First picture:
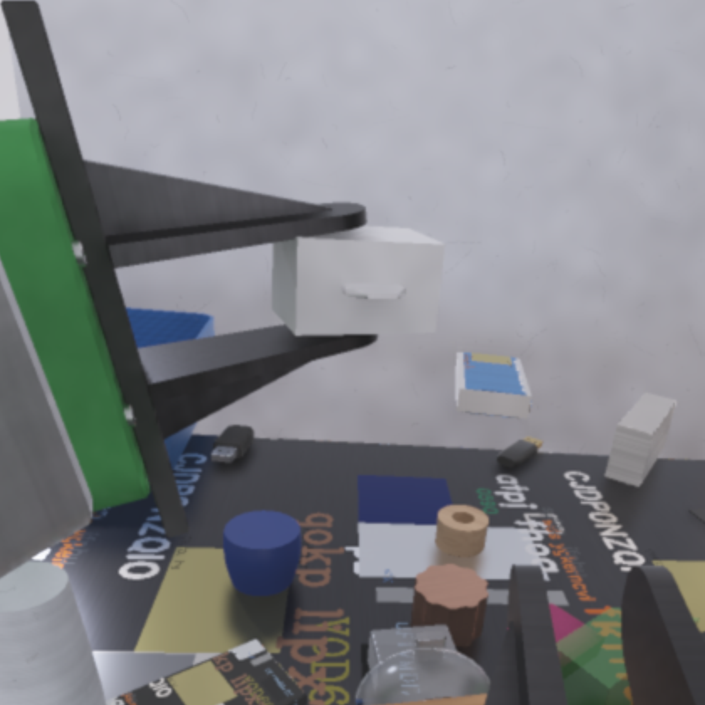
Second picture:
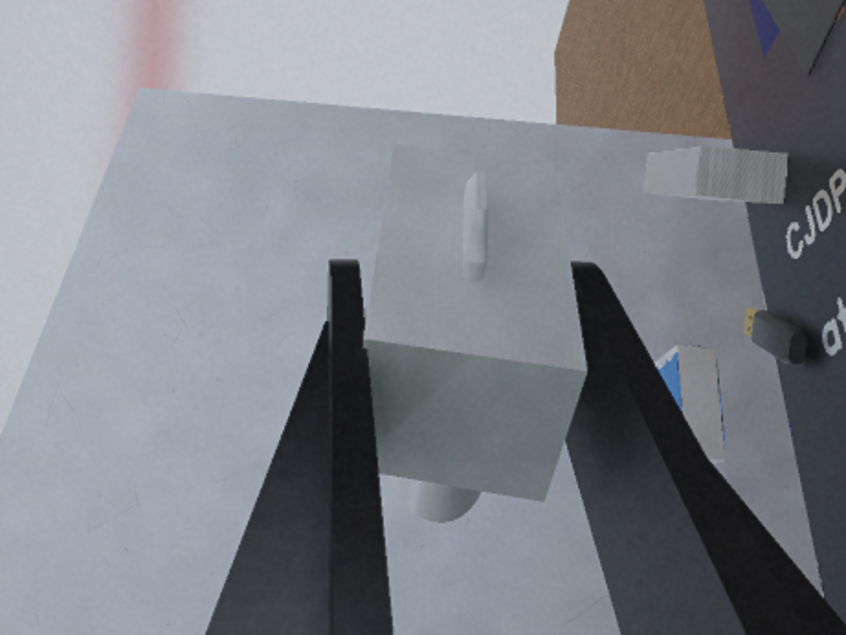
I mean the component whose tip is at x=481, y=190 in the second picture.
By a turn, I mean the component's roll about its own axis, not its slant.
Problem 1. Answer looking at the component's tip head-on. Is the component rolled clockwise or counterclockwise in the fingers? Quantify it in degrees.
10.2° clockwise
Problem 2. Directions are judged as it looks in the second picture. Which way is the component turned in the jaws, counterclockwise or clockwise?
clockwise
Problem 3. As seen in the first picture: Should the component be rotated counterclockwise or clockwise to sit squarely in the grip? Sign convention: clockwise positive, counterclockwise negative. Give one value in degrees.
-10.2
